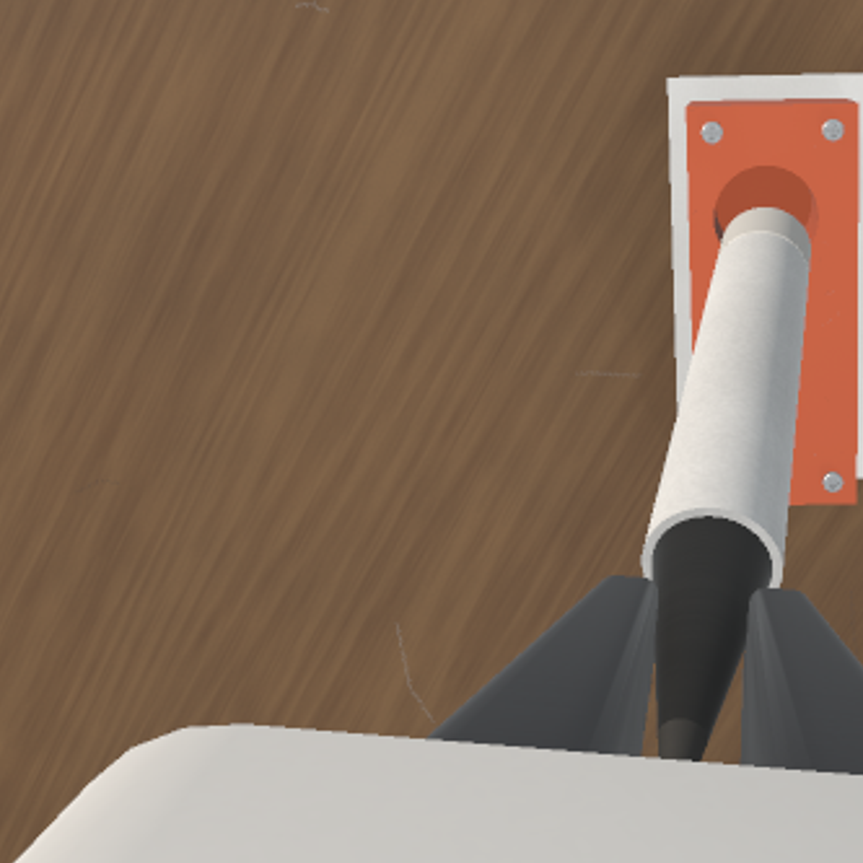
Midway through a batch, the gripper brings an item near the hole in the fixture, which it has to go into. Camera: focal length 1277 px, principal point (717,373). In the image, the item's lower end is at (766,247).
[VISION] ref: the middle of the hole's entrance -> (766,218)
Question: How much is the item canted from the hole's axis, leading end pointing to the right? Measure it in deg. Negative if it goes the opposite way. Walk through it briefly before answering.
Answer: Leading end at (766,247)
50 mm back along its center line: (745,371)
If it were straight, that would be at (774,296)
The difference has a component of 28.4 px to the left
At about 6.62 px/mm, that's 28.4 / 6.62 = 4.3 mm
Its rear end leans asin(4.3 / 50) = 5° that way, so its leading end points to the right
=> 5
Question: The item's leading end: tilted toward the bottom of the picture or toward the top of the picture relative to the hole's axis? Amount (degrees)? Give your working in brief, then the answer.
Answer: Leading end at (766,247)
50 mm back along its center line: (745,371)
If it were straight, that would be at (774,296)
The difference has a component of 77.7 px toward the bottom of the picture
At about 6.47 px/mm, that's 77.7 / 6.47 = 12.0 mm
Its rear end leans asin(12.0 / 50) = 14° that way, so its leading end points toward the top of the picture
=> Up, 14 degrees
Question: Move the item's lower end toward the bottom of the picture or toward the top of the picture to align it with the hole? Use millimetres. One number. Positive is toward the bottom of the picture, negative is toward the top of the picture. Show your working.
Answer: Leading end at (766,247), hole at (766,218)
Gap along the axis ≈ 37.5 mm
Pushed straight in, it lands at (762,222)
Its miss has a component of 4.2 px toward the bottom of the picture
Scale that way ≈ 4.63 px/mm
Offset = 4.2 / 4.63 = 0.9 mm
=> -0.9
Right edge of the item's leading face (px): (805,249)
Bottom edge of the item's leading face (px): (766,283)
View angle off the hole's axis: 7 degrees
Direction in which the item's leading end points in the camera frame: [0.10, -0.47, 0.88]
